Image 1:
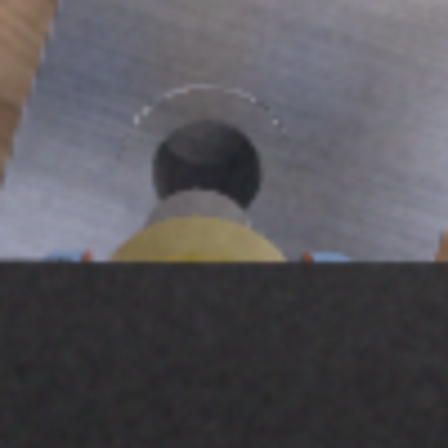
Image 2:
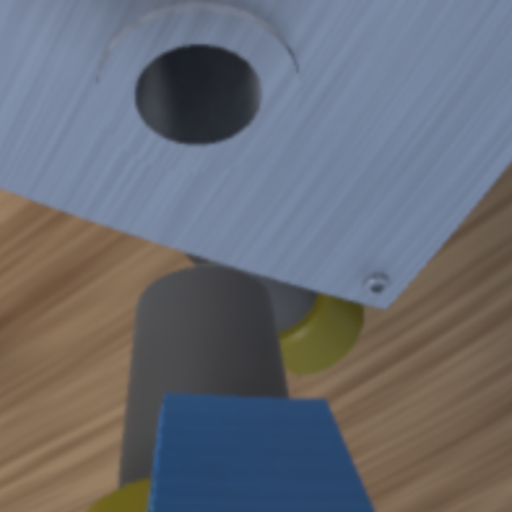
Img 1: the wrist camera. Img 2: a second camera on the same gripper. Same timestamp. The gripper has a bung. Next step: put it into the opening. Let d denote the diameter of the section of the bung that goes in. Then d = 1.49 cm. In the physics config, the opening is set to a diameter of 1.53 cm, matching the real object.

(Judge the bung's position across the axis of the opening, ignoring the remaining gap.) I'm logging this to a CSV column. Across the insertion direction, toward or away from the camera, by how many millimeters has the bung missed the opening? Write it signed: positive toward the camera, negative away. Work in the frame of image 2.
-1
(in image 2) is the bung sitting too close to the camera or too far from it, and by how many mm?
too far from the camera, 1 mm
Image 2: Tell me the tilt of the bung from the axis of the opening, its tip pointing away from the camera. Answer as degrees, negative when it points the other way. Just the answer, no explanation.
0
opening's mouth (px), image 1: (206, 173)
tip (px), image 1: (197, 243)
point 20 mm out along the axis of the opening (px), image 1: (207, 213)
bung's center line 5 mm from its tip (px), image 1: (197, 257)
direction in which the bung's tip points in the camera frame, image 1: [-0.01, -0.18, 0.98]
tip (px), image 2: (204, 311)
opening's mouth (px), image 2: (198, 96)
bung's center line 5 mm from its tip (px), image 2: (206, 351)
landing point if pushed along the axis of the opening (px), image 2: (197, 104)
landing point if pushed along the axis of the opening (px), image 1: (198, 174)
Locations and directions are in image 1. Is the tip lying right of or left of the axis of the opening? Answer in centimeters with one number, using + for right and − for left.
-0.1
